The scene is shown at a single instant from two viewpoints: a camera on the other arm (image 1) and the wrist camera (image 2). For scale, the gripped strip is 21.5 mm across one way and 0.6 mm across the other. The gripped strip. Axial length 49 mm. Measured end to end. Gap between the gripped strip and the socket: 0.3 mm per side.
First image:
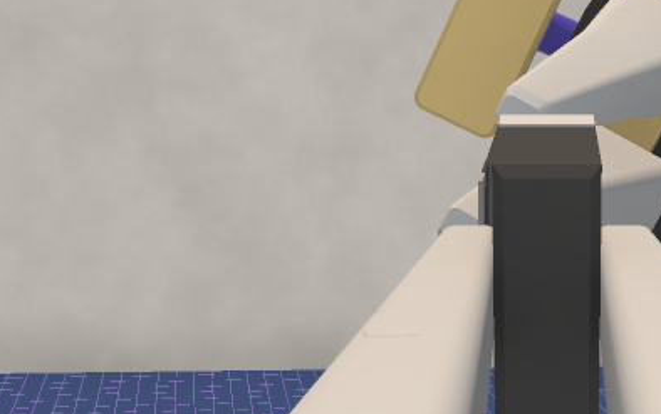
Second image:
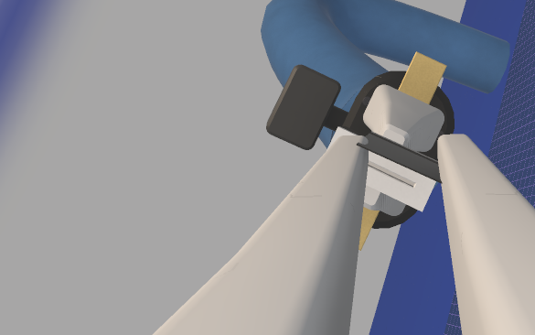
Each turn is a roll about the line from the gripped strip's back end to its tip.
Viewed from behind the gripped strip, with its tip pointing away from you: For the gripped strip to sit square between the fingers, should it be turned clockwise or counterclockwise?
counterclockwise
